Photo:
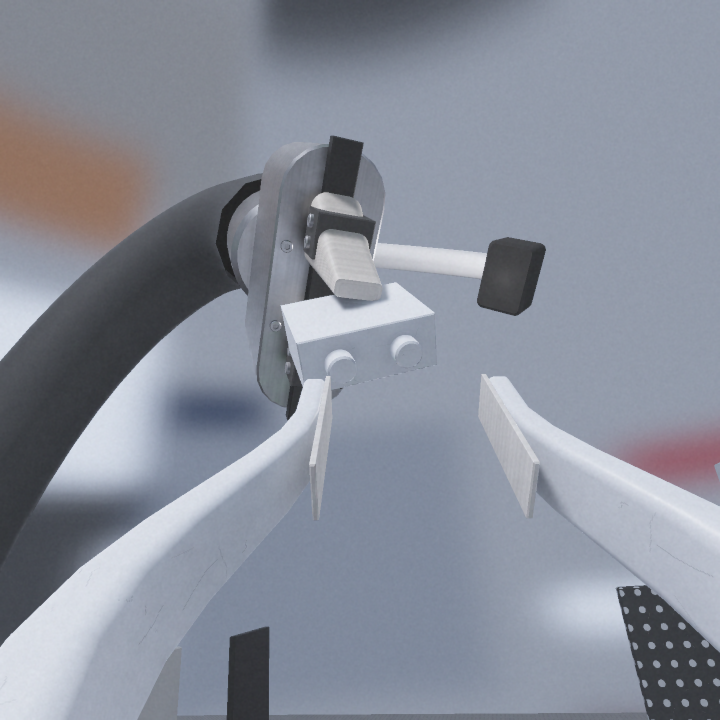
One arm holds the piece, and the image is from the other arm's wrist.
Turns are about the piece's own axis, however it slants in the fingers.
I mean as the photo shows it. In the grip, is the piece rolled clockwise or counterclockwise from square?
Counterclockwise
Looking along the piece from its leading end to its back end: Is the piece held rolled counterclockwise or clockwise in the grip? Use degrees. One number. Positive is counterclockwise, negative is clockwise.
18.6
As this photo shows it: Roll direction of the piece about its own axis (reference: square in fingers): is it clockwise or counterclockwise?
Counterclockwise
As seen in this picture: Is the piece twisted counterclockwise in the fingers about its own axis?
Yes
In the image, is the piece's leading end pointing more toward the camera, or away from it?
Toward
